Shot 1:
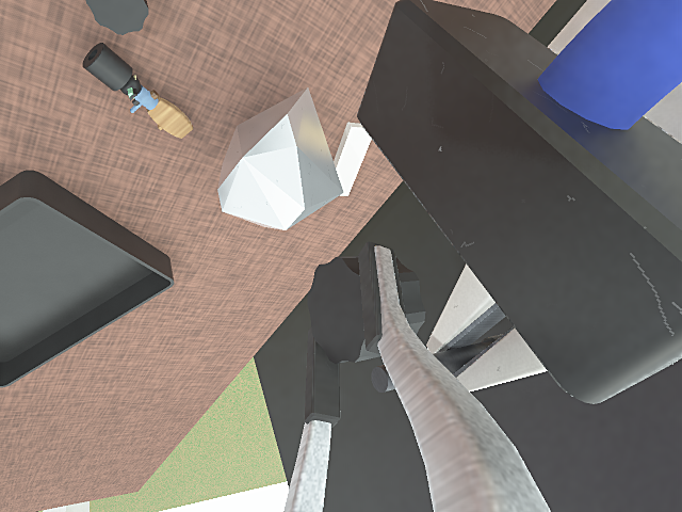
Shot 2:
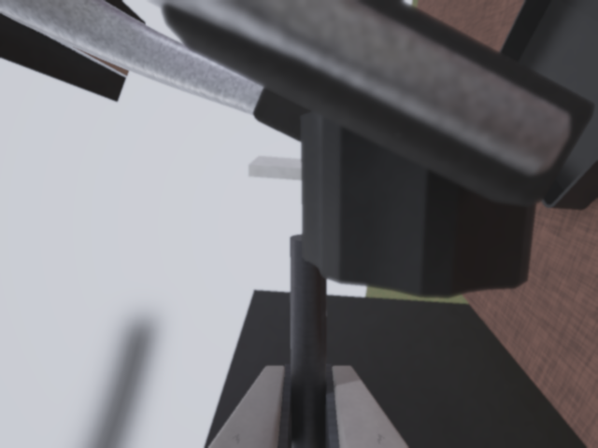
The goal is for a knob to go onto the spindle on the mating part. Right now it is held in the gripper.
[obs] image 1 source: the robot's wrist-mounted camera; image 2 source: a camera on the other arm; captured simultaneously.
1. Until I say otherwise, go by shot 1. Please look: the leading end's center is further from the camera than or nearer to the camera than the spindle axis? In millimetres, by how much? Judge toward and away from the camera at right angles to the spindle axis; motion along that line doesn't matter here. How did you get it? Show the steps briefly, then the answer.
Shot 1: leading end at (389, 304), spindle at (379, 379)
Shot 2: leading end at (404, 259), spindle at (308, 237)
Let g be the gap along the axis, d the offset away from shot 1's camera, and s the offset downward in shot 1
s ≈ -19.4 mm
In shot 1 it looks -7.7 mm out along the axis: 0.78 g + 0.62 d + 0.06 s = -7.7
In shot 2 it looks -2.8 mm out along the axis: 0.98 g + 0.18 d + 0.09 s = -2.8
Solving: g = 1.1 mm, d = -12.0 mm
=> Nearer, 12.0 mm
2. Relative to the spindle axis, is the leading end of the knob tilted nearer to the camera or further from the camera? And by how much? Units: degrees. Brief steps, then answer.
If it were straight, the knob would be seen about 48° from end-on
It's seen about 48° from end-on
Its tail end leans 48 - 48 = 0°
=> 0°
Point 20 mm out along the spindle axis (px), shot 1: (319, 395)
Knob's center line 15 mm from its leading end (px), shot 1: (344, 309)
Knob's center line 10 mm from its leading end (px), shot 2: (408, 180)
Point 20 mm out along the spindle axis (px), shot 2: (308, 127)
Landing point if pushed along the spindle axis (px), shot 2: (404, 266)
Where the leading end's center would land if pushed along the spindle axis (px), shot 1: (392, 303)
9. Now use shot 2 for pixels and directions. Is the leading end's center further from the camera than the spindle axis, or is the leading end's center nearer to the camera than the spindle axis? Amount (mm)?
Nearer, 17.3 mm
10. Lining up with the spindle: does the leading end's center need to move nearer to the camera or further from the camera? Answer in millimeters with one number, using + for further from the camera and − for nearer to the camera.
+17.3
